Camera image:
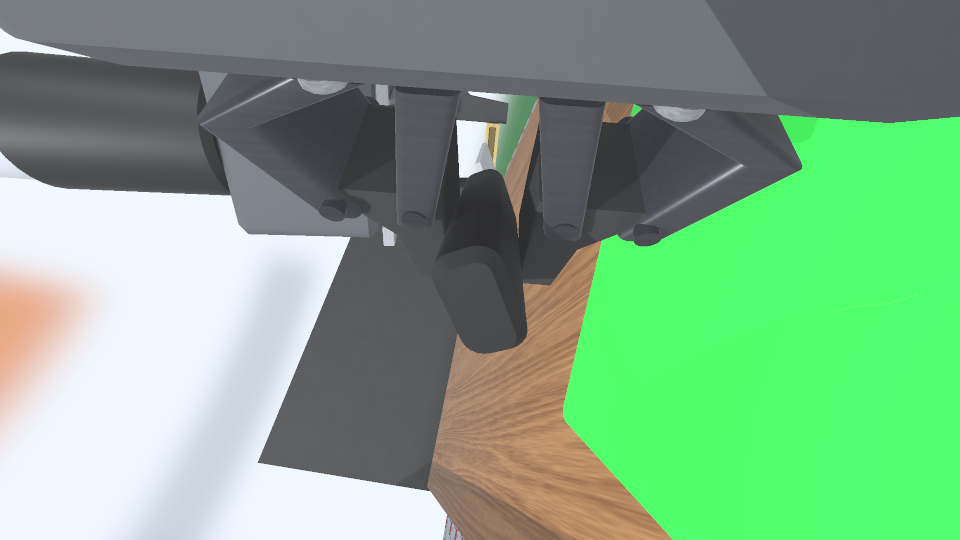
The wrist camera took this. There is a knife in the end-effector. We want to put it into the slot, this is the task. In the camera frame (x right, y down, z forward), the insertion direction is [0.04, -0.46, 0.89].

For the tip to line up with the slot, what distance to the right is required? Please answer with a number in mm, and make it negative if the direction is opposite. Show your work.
Tip at [494, 169], slot at [489, 158]
Gap along the axis ≈ 11.7 mm
Pushed straight in, it lands at [494, 164]
Its miss has a component of 5.1 px to the right
Scale that way ≈ 2.07 px/mm
Offset = 5.1 / 2.07 = 2.5 mm
So: -2.5

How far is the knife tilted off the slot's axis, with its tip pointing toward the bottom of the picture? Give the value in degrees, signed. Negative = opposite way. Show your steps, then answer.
Tip at [494, 169]
50 mm back along its center line: [491, 203]
If it were straight, that would be at [493, 199]
The difference has a component of 3.1 px toward the bottom of the picture
At about 3.03 px/mm, that's 3.1 / 3.03 = 1.0 mm
Its tail end leans asin(1.0 / 50) = 1° that way, so its tip points toward the top of the picture
So: -1

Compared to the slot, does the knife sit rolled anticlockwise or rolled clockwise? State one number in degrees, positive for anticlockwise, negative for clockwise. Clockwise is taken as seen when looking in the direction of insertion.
24

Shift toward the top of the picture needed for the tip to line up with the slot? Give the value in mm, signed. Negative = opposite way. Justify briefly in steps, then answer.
Tip at [494, 169], slot at [489, 158]
Gap along the axis ≈ 11.7 mm
Pushed straight in, it lands at [494, 164]
Its miss has a component of 6.3 px toward the bottom of the picture
Scale that way ≈ 2.14 px/mm
Offset = 6.3 / 2.14 = 2.9 mm
So: 2.9

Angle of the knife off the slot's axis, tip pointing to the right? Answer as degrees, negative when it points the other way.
1

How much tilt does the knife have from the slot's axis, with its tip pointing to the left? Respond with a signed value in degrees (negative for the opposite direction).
-1

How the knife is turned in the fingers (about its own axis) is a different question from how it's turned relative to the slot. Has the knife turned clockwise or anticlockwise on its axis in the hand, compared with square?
anticlockwise
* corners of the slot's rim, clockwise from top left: [489, 126], [496, 127], [490, 187], [484, 187]
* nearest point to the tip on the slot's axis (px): [489, 162]
